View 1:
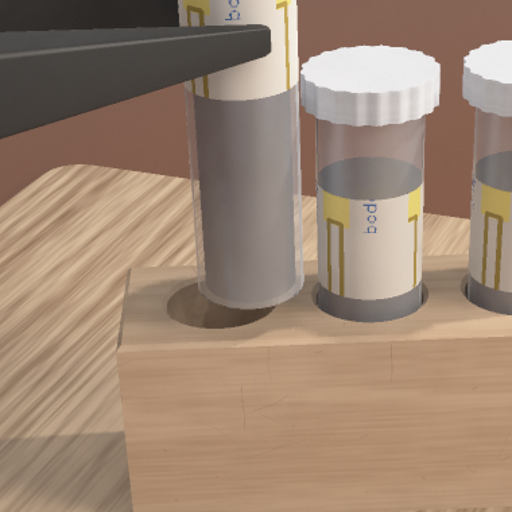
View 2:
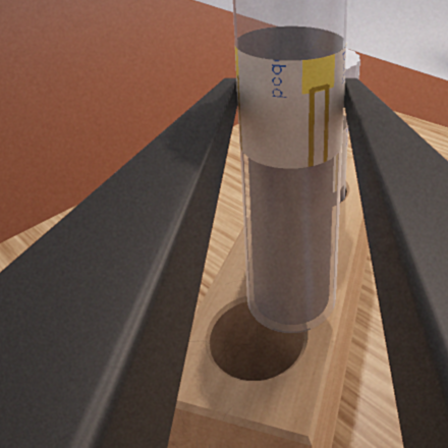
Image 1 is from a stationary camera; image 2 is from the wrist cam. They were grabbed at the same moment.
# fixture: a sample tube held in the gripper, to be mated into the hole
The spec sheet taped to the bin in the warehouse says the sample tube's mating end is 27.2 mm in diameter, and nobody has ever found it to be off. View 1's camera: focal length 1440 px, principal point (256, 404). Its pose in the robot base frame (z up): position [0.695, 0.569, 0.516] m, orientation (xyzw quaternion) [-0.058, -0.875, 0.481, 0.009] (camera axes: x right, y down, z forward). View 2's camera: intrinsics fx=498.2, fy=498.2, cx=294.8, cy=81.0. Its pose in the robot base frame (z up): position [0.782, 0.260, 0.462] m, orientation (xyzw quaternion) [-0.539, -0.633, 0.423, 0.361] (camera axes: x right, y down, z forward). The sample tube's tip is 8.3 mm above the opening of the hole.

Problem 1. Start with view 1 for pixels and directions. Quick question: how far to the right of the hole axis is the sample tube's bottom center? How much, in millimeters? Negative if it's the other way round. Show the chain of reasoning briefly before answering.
Bottom at (251, 286), hole at (220, 299)
Gap along the axis ≈ 8.3 mm
Pushed straight in, it lands at (252, 314)
Its miss has a component of 31.2 px to the right
Scale that way ≈ 3.79 px/mm
Offset = 31.2 / 3.79 = 8.2 mm
=> 8.2
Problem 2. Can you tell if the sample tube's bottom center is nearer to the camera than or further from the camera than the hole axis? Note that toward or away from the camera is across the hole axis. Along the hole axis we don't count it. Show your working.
View 1: bottom at (251, 286), hole at (220, 299)
View 2: bottom at (291, 298), hole at (256, 334)
Let g be the gap along the axis, d the offset away from view 1's camera, and s the offset to the right in view 1
s ≈ 8.2 mm
In view 1 it looks 3.0 mm out along the axis: 0.88 g + 0.47 d - 0.01 s = 3.0
In view 2 it looks 11.1 mm across the axis (right is positive): -0.94 d + 0.33 s = 11.1
Solving: g = 8.3 mm, d = -8.9 mm
=> nearer
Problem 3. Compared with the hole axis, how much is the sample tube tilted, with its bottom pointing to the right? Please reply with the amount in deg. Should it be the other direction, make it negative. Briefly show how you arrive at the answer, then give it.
Bottom at (251, 286)
50 mm back along its center line: (242, 101)
If it were straight, that would be at (242, 101)
The difference has a component of 0.0 px to the left
At about 4.17 px/mm, that's 0.0 / 4.17 = 0.0 mm
Its top leans asin(0.0 / 50) = 0° that way
=> 0
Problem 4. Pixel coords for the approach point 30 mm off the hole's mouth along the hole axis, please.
(213, 196)
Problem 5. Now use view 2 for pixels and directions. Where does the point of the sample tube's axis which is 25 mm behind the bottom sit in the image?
(291, 232)
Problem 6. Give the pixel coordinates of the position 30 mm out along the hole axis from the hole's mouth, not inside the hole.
(253, 256)
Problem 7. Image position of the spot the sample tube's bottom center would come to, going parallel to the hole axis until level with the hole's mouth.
(291, 317)
